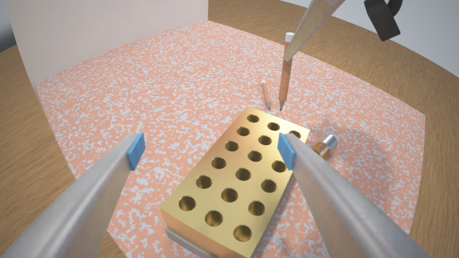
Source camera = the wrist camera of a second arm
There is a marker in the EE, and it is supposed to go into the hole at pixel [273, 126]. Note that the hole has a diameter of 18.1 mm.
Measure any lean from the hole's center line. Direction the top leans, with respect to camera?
Away from the camera.
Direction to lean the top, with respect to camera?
Toward the camera.
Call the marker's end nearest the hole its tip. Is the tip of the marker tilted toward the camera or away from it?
toward
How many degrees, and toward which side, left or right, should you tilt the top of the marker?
4 degrees, right
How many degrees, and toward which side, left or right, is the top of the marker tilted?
4 degrees, left
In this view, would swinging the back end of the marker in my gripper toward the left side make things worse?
Yes
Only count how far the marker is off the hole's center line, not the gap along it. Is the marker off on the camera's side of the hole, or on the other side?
the other side
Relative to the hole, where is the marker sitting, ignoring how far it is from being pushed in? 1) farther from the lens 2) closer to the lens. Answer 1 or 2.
1
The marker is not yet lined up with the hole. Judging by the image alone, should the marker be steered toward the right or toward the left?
Toward the left
